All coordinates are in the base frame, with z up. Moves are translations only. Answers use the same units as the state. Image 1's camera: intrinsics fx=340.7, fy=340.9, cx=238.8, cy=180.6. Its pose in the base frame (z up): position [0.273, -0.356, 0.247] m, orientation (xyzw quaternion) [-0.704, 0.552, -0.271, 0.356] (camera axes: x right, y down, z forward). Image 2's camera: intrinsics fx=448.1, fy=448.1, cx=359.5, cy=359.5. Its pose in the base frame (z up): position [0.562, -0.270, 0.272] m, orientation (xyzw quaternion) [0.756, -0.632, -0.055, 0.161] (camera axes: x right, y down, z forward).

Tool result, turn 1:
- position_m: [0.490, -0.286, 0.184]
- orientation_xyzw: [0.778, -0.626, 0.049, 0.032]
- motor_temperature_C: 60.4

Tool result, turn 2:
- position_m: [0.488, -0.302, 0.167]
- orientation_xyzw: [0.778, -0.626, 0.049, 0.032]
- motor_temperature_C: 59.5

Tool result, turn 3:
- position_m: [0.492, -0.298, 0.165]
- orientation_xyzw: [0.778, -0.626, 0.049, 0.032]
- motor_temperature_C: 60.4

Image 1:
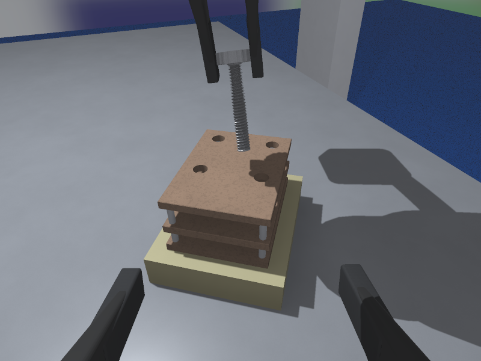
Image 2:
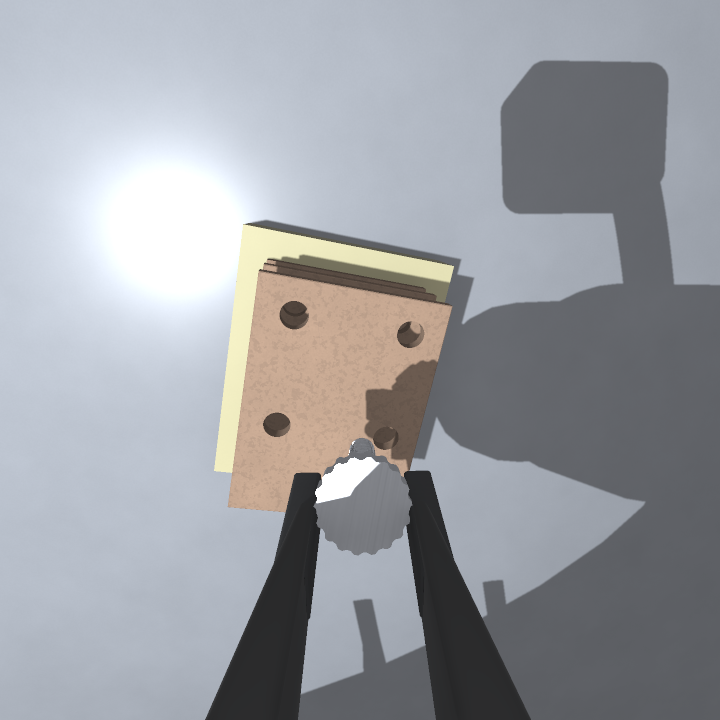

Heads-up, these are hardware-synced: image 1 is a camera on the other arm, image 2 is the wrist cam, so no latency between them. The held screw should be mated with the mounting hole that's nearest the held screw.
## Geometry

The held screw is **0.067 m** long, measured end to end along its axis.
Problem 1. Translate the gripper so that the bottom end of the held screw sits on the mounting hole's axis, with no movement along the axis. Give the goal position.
[0.488, -0.312, 0.165]
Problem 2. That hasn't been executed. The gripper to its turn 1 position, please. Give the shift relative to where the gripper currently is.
[-0.002, 0.012, 0.019]
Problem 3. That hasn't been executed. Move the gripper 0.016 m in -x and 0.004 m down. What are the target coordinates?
[0.476, -0.298, 0.161]
